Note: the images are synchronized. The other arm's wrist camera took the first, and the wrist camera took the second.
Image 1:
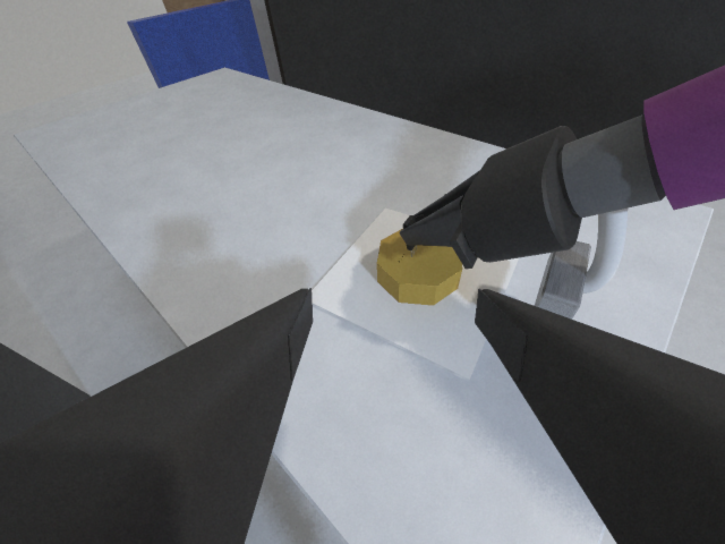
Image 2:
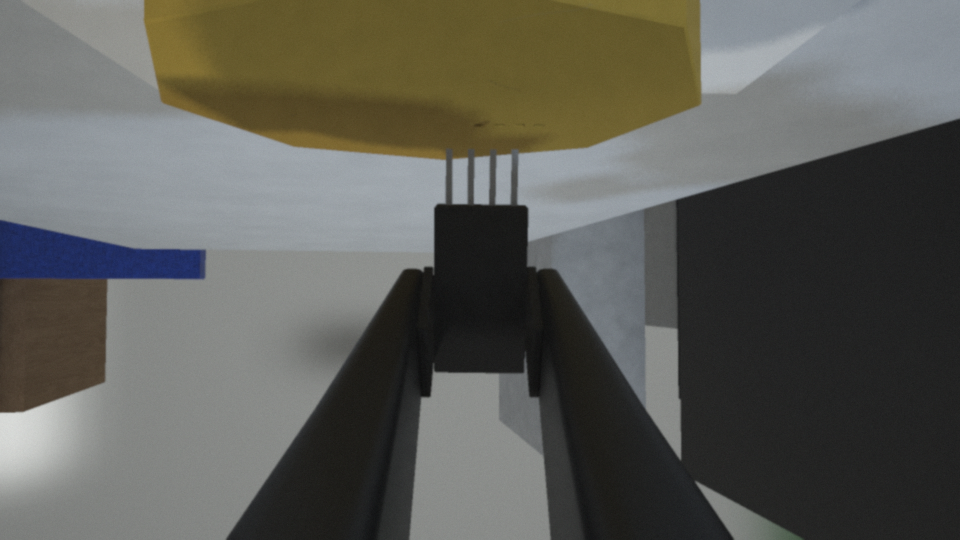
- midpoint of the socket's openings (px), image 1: (401, 257)
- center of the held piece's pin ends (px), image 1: (414, 253)
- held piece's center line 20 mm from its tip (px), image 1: (411, 235)
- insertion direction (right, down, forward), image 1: [0.06, 0.68, 0.73]
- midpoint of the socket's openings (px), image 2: (509, 125)
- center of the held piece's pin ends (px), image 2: (482, 149)
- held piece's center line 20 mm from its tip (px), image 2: (480, 272)
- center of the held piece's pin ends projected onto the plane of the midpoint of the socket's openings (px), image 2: (482, 108)
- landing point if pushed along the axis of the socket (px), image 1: (414, 258)
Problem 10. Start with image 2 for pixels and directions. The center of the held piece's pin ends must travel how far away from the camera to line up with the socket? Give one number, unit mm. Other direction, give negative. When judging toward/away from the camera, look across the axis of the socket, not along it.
10.6
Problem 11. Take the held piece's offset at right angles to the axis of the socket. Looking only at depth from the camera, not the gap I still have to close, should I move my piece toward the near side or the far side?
Toward the far side.
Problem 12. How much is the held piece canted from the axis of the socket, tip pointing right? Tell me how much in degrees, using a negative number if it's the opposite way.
1.1
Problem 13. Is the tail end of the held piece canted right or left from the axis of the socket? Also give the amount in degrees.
left, 1.1°
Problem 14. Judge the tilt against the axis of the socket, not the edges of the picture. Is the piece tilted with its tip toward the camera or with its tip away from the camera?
It's tilted 12.2° with its tip toward the camera.
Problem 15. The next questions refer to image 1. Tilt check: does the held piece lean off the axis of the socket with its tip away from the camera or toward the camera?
toward
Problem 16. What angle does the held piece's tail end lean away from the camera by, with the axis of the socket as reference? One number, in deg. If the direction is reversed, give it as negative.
5.6
